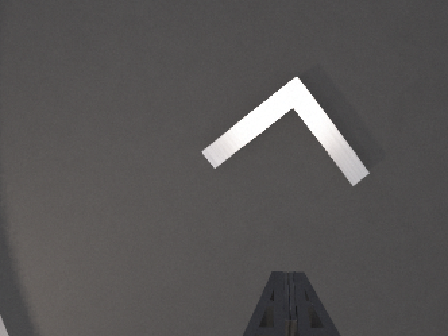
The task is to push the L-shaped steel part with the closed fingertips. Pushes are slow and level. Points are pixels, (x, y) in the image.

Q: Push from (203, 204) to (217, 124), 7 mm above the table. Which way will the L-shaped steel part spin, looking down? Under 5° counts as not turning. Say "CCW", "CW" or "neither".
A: CW
